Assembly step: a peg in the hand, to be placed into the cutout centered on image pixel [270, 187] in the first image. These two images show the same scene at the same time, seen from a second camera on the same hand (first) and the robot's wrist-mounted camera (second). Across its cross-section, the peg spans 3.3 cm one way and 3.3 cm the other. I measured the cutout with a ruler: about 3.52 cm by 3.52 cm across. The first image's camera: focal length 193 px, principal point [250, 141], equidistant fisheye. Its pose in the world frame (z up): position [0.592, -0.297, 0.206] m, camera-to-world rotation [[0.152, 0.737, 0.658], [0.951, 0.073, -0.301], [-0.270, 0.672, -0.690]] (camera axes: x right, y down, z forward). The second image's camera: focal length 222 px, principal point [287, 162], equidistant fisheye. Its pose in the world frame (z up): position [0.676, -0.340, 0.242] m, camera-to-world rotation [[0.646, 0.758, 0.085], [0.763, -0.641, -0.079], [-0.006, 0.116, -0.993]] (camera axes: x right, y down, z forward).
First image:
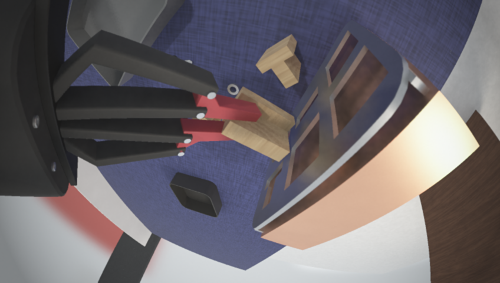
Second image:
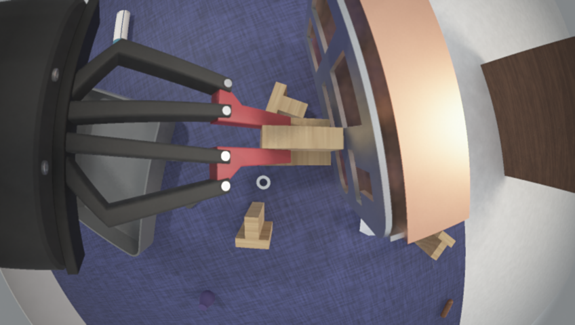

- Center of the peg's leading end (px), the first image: [283, 142]
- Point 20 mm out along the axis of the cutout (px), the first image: [248, 177]
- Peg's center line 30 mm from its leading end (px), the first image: [251, 125]
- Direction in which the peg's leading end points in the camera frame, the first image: [0.85, 0.42, 0.32]
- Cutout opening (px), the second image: [360, 180]
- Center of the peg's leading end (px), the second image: [333, 141]
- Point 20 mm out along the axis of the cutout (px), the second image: [327, 188]
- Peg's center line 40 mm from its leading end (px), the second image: [275, 140]
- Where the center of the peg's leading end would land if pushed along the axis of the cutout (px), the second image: [341, 139]
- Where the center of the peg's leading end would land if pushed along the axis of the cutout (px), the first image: [289, 144]
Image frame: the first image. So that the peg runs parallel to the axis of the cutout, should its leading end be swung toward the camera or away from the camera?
Toward
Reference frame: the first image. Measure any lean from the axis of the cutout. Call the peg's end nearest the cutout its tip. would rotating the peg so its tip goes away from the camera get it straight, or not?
no
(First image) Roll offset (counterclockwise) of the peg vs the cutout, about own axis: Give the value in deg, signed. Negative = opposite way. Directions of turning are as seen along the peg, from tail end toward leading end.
+6
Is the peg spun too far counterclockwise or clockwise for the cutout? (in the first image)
Counterclockwise
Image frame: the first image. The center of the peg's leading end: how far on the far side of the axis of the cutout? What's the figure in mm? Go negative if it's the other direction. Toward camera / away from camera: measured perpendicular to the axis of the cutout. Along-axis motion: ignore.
+1.0
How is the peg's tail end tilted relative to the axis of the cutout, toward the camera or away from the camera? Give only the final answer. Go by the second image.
Toward
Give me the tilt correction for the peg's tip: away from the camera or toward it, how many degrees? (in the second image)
Toward the camera, 12°
